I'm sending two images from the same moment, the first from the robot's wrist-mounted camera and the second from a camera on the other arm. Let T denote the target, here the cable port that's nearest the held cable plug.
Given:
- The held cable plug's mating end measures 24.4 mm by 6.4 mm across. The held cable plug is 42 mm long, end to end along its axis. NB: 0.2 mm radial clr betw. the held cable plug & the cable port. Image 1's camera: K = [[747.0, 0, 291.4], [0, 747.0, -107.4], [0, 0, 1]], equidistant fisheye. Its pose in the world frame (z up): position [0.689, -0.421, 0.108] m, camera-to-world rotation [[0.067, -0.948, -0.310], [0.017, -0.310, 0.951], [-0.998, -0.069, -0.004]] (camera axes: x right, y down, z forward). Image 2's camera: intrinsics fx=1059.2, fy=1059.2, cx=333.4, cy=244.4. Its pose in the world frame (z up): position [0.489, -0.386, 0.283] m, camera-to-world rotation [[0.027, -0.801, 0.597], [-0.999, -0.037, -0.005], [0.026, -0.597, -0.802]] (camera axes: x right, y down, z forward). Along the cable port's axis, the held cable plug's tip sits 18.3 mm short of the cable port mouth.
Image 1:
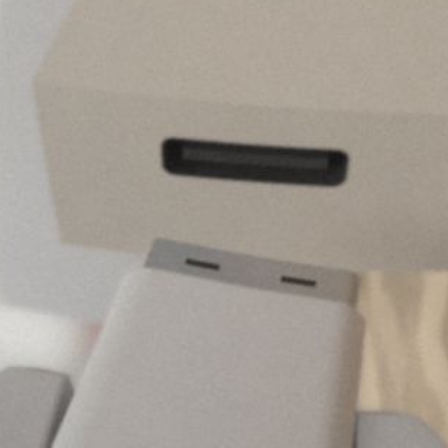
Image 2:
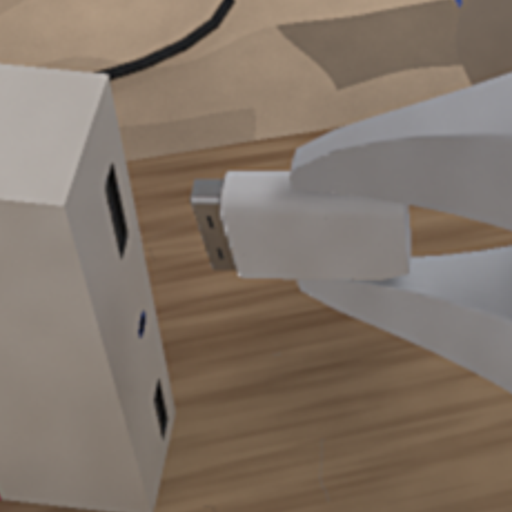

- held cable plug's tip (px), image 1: (253, 271)
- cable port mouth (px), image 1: (254, 163)
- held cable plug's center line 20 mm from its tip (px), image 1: (215, 415)
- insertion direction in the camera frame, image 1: [0.02, -0.39, 0.92]
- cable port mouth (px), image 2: (117, 212)
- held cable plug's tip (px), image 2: (204, 226)
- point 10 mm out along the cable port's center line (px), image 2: (164, 217)
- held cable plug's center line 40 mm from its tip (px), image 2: (396, 227)
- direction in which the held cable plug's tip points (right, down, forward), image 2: [-0.99, -0.01, 0.14]
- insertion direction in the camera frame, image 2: [-0.99, -0.10, 0.04]
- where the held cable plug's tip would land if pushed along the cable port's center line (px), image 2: (117, 217)
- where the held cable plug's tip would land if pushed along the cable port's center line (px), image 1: (262, 166)
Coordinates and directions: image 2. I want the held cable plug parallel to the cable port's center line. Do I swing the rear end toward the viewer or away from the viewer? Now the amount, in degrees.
away, 5°
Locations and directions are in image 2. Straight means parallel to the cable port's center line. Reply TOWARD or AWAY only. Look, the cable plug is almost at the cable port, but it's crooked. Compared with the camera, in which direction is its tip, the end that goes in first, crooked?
AWAY
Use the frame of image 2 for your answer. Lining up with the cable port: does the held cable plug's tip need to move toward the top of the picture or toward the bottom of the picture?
up
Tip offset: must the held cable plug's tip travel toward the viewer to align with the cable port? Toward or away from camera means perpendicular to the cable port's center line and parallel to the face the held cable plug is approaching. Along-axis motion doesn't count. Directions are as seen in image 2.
yes
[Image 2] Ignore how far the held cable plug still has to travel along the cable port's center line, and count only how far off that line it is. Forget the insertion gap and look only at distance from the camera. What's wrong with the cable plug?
Too far from the camera.
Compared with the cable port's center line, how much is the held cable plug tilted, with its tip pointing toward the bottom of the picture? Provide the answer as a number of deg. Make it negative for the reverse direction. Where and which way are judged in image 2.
5
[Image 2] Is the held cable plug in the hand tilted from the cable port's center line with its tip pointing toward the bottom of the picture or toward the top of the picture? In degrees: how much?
down, 5°
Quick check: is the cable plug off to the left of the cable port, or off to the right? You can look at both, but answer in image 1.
It's off to the right.
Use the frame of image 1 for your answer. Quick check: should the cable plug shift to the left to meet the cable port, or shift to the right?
It should shift to the left.
